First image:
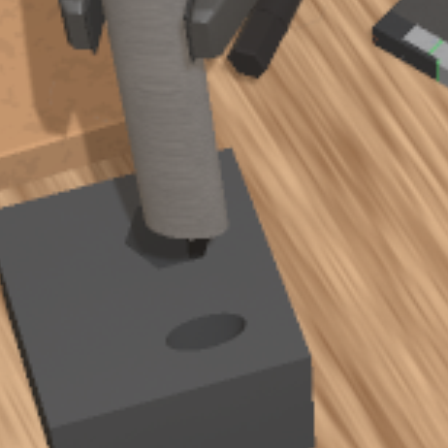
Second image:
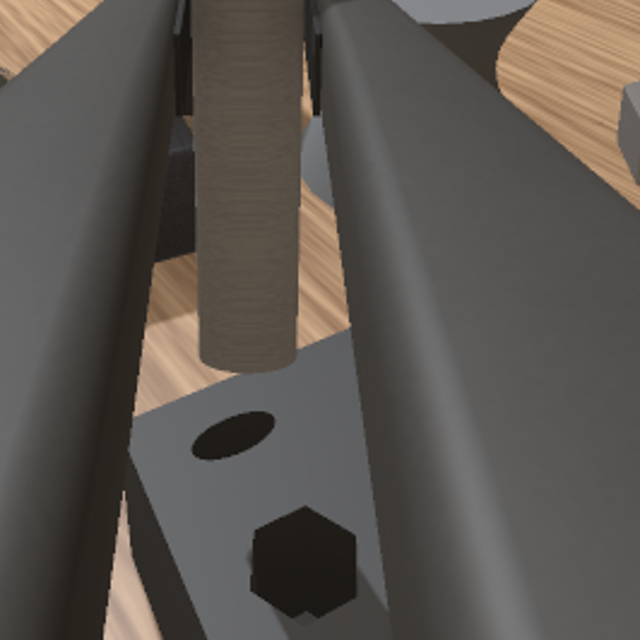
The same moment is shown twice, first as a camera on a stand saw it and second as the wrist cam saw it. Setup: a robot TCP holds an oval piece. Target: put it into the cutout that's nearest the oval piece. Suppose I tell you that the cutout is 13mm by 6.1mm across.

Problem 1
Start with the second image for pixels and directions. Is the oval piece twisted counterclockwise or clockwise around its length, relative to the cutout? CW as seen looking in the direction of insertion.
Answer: clockwise
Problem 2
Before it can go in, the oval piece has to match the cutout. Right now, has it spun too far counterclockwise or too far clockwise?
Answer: clockwise
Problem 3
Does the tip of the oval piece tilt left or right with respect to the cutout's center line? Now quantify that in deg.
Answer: left, 2°
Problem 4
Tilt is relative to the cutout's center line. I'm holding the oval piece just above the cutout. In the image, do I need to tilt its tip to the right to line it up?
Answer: Yes
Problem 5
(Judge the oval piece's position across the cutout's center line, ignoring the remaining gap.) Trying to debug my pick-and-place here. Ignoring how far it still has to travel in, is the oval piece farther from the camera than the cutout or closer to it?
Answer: Closer
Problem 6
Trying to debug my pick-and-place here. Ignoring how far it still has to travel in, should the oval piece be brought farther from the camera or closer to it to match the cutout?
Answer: Farther
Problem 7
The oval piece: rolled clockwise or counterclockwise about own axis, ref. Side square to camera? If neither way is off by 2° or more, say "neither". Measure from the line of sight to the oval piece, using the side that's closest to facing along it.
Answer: neither
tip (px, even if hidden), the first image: (187, 226)
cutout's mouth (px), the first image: (205, 332)
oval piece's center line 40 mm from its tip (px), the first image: (157, 52)
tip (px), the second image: (247, 361)
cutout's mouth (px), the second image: (234, 435)
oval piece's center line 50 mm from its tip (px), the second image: (247, 12)
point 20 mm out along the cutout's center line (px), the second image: (228, 325)
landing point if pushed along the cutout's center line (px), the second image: (252, 470)
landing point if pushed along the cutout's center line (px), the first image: (195, 300)
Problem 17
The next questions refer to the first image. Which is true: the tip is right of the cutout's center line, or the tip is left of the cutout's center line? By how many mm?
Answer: left, 1.0 mm
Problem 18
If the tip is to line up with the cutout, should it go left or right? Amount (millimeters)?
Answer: right, 1.0 mm
